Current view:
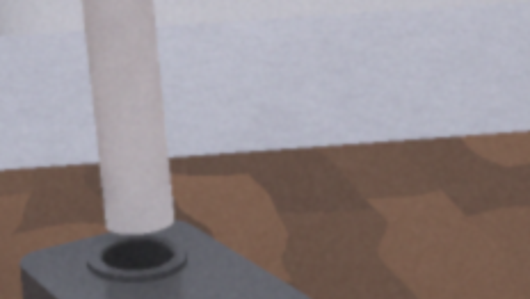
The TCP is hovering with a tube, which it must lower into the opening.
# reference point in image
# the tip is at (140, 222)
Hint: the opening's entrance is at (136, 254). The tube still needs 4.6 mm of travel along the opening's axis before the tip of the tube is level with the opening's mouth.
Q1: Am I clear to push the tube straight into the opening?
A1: No. Swing the tube's tail end 3° right and 5° closer to the camera, pivoting on its tip. Move the tube 1.0 mm left and 6.2 mm closer to the camera. Then guide it straight in.
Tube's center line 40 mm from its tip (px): (121, 37)
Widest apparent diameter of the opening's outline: 71 px
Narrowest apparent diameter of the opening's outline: 29 px
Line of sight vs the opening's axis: 66°
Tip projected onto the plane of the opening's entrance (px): (141, 242)
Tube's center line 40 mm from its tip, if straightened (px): (132, 40)
